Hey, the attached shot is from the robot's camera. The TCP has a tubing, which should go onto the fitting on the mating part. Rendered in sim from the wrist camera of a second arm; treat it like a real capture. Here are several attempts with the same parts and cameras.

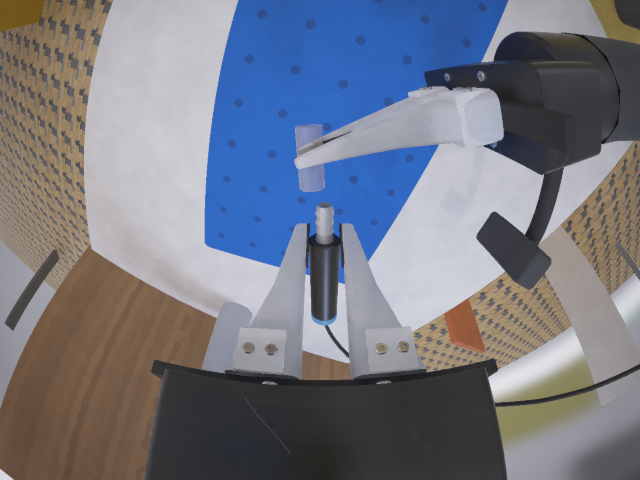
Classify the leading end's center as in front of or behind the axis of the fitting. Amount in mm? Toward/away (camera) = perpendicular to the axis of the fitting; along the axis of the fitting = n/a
3.7 mm behind

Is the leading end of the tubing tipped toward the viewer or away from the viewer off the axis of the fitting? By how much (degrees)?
0.1° away

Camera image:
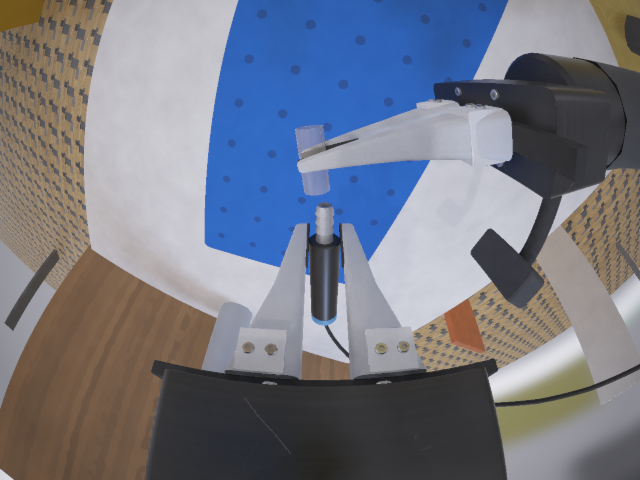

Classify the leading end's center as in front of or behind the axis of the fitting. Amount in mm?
0.4 mm in front

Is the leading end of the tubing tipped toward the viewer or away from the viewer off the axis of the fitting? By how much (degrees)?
0.4° away

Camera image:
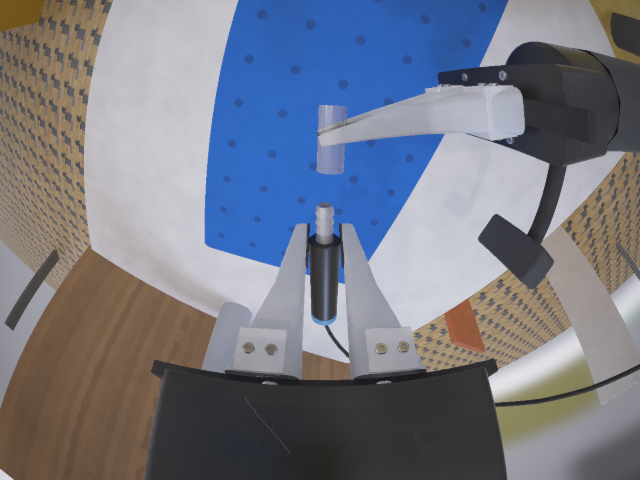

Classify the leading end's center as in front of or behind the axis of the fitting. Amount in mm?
0.3 mm behind

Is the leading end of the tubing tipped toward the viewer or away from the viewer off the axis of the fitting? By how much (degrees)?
2.2° toward

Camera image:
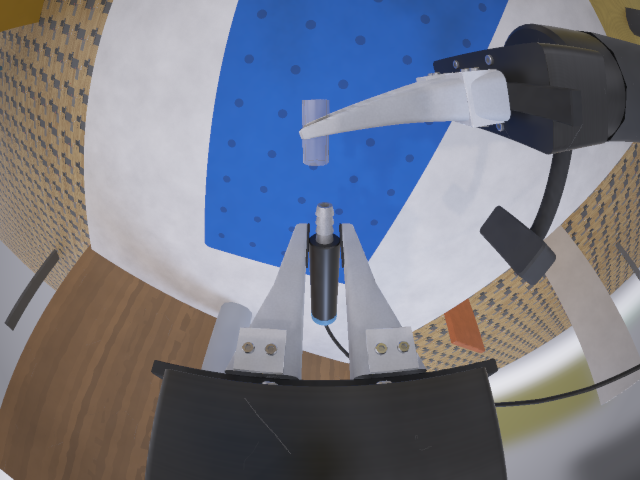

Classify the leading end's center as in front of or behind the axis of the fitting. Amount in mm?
6.6 mm behind

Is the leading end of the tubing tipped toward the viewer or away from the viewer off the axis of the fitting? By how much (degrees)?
0.0°

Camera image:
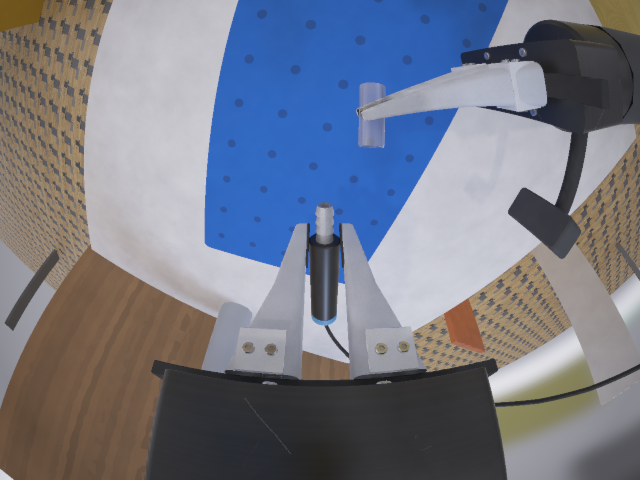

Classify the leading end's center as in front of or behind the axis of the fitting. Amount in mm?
7.7 mm behind

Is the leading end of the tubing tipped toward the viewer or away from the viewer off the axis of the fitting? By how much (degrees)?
15.7° toward

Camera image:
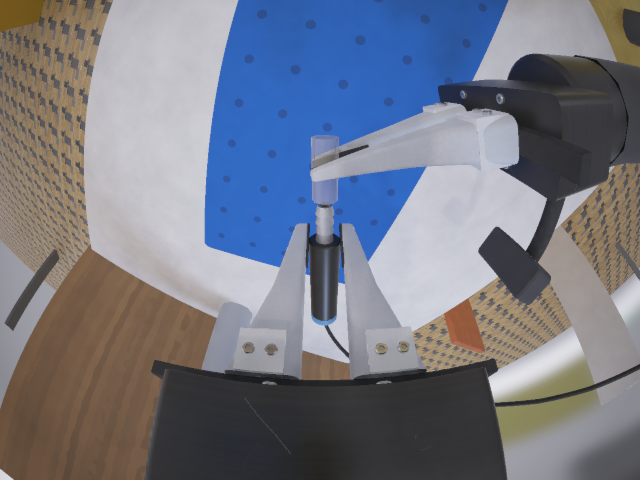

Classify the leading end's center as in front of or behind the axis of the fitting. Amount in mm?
0.0 mm

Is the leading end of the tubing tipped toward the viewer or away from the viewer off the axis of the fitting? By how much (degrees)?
0.0°

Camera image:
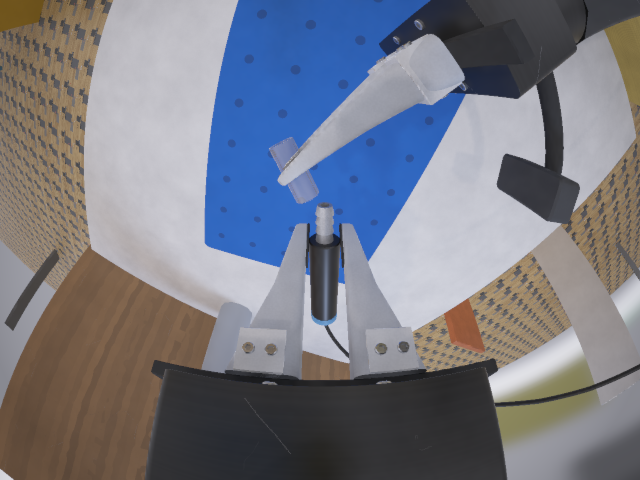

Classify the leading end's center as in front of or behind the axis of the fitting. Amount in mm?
4.4 mm behind

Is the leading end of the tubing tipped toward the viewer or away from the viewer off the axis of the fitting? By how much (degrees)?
1.1° toward

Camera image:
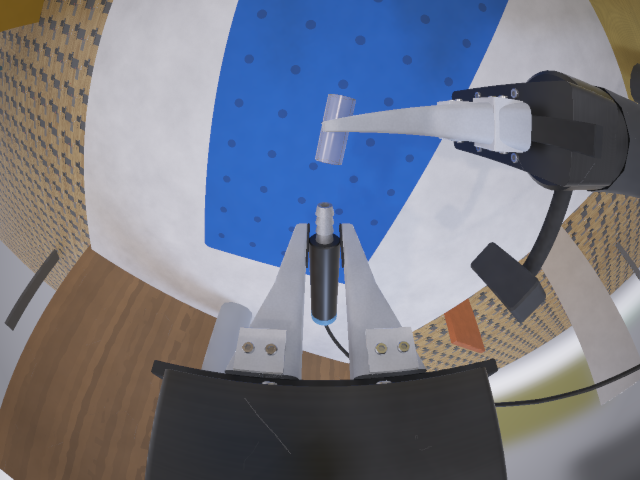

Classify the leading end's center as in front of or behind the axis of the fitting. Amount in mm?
0.0 mm

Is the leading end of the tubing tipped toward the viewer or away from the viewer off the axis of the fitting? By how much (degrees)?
6.0° toward
